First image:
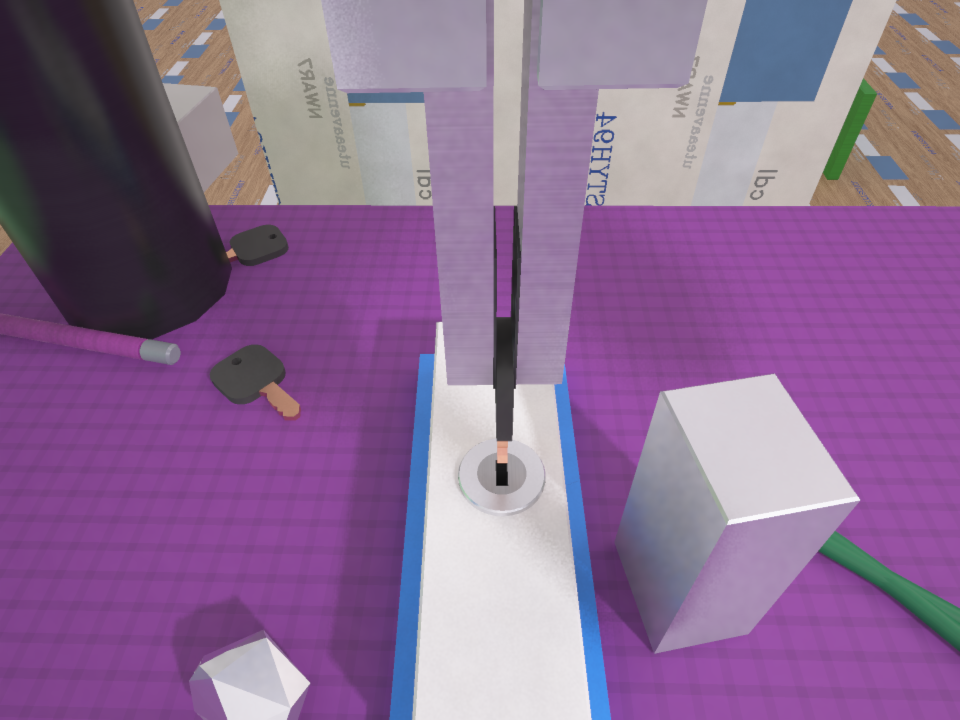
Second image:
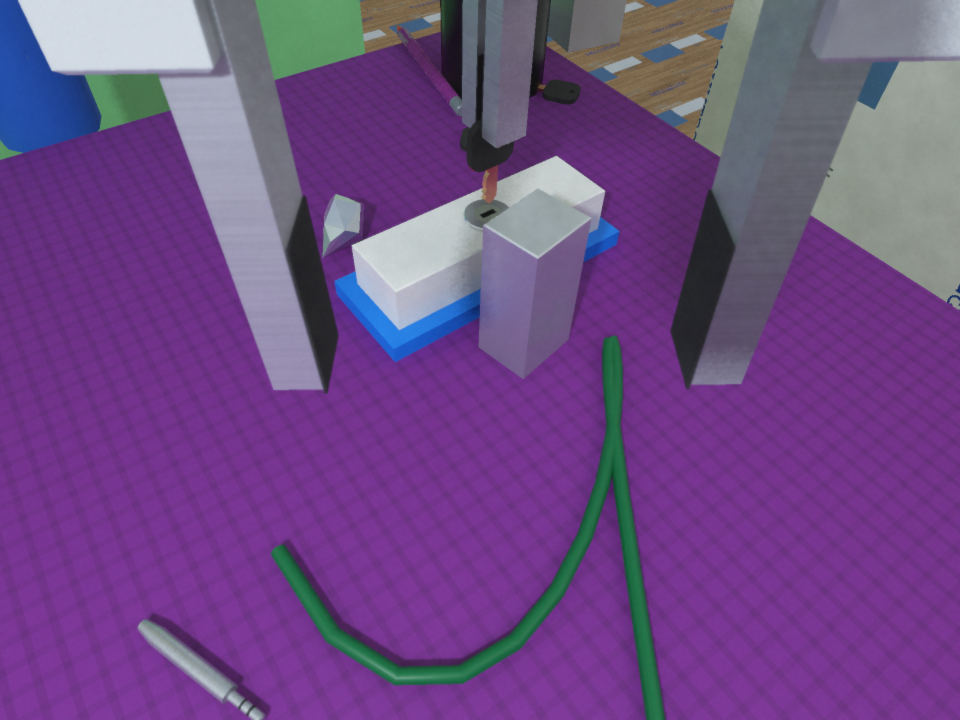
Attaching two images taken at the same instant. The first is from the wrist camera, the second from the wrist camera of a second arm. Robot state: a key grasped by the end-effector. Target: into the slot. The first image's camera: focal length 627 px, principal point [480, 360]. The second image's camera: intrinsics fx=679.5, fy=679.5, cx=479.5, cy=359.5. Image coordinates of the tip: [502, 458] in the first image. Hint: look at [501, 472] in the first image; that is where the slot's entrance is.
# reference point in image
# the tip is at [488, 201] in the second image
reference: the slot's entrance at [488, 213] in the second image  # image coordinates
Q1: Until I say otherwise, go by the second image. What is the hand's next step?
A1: It's lined up and straight, so push it straight in.

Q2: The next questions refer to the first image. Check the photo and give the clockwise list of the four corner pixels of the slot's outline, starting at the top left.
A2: [495, 460], [507, 460], [508, 485], [496, 486]

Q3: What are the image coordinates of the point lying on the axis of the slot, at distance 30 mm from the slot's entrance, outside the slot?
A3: [503, 403]

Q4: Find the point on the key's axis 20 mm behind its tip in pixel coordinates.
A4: [502, 410]

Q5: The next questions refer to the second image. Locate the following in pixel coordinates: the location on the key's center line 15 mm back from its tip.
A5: [489, 174]

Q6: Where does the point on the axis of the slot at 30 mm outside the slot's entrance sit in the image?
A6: [490, 159]

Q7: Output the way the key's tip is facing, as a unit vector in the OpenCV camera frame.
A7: [-0.03, 0.64, 0.77]

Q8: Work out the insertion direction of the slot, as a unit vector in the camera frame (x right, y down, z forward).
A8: [-0.03, 0.64, 0.77]

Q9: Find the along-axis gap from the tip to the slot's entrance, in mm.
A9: 7.2

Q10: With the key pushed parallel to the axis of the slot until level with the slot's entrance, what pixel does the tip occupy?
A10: [487, 213]

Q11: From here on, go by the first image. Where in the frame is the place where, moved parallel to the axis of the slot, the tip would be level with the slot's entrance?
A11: [501, 473]
